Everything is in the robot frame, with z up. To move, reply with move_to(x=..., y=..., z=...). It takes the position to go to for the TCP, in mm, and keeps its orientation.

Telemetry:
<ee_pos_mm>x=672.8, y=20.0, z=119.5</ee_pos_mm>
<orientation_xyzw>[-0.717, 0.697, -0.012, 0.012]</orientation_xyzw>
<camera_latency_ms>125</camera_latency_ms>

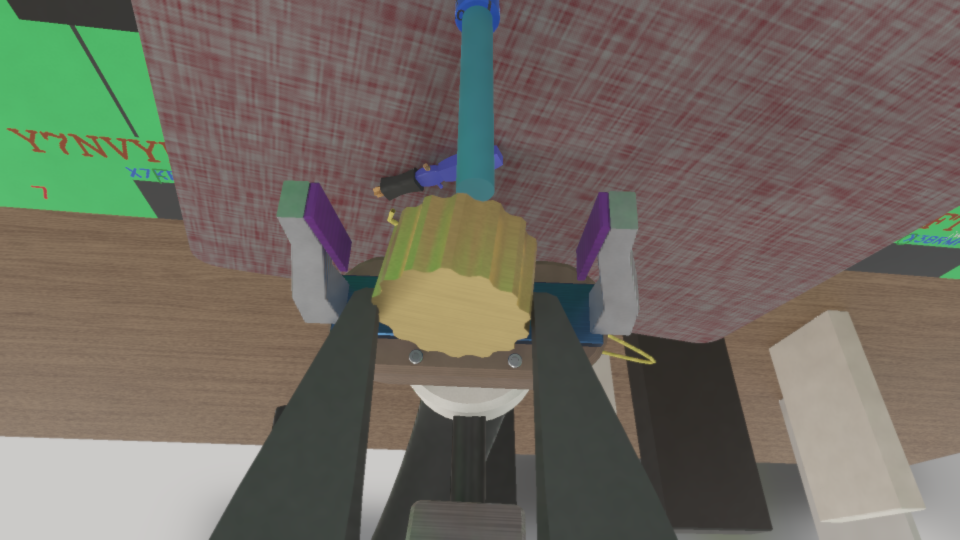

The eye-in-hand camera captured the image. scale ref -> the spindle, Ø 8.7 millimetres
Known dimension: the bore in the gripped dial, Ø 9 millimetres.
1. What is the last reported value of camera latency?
125 ms
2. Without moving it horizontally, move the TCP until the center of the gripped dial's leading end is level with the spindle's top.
move_to(x=672.8, y=20.0, z=105.6)
